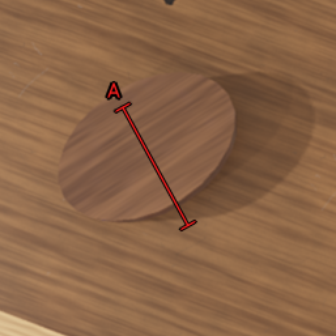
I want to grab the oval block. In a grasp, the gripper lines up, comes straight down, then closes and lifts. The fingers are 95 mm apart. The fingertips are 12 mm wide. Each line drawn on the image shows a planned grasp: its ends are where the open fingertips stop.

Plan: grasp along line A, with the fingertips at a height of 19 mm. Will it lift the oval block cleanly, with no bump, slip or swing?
No
